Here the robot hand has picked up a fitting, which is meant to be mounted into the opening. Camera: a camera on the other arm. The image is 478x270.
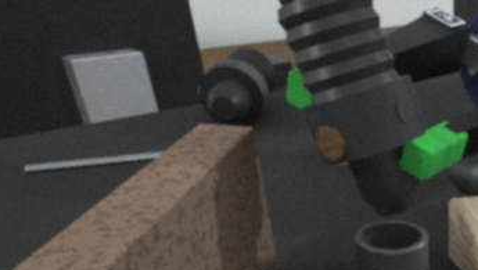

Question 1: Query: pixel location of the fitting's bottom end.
(398, 208)
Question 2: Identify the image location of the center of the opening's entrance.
(391, 235)
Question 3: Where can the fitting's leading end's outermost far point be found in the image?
(399, 204)
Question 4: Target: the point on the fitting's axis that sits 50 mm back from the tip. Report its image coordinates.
(348, 71)
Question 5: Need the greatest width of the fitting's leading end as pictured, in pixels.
38 px
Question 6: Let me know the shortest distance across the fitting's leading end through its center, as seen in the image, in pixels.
9 px
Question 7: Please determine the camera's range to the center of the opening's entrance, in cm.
24.5 cm
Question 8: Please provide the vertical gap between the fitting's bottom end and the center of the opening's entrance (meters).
0.0107 m
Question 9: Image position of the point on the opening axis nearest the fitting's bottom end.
(389, 210)
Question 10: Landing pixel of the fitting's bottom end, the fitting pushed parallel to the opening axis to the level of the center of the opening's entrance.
(399, 234)
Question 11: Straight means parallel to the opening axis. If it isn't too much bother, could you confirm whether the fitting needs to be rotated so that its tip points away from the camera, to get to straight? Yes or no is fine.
Yes
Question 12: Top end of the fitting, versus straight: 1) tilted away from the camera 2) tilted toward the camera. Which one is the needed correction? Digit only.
2
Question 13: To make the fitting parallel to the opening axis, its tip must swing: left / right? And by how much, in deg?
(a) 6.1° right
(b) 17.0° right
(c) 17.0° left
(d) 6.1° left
c
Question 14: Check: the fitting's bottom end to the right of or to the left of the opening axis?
Right
